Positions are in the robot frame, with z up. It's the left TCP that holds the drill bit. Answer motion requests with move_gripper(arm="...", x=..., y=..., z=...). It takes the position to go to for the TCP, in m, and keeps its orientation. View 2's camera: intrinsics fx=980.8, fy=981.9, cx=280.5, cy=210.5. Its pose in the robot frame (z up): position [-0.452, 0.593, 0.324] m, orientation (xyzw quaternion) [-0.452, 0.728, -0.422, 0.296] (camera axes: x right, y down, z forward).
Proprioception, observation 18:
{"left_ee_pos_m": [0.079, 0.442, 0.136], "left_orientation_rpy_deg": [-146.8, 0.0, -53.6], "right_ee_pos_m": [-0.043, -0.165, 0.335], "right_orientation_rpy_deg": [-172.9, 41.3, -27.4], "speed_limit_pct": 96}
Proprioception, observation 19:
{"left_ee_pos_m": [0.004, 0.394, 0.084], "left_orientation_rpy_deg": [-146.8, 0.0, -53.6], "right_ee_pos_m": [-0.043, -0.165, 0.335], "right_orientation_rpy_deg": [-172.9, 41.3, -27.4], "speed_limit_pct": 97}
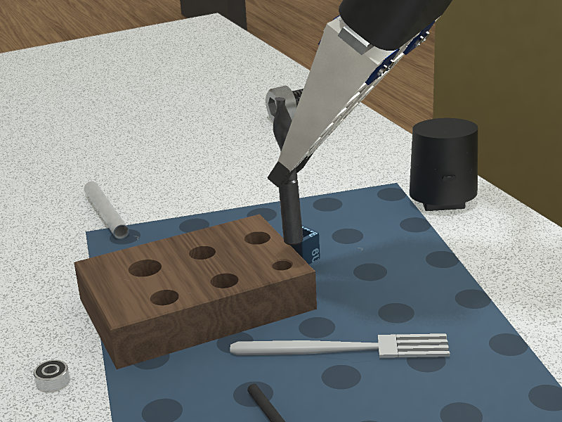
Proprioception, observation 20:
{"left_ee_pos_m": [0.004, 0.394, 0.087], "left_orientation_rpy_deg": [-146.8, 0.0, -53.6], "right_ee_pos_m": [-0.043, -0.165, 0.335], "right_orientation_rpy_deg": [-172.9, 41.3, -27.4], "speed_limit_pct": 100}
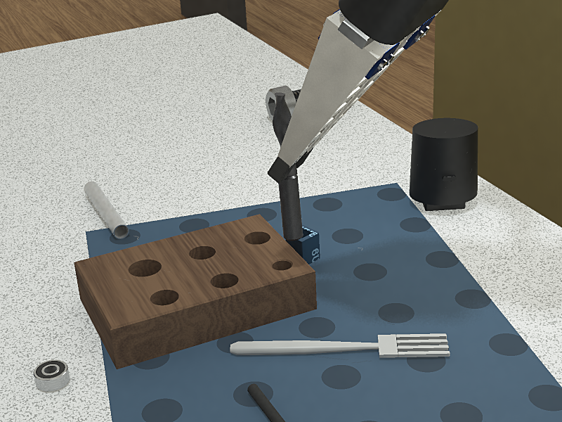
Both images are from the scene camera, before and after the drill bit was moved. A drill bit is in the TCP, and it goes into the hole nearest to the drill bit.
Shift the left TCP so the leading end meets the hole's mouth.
move_gripper(arm="left", x=0.011, y=0.399, z=0.067)

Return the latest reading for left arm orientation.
[-146.8, 0.0, -53.6]
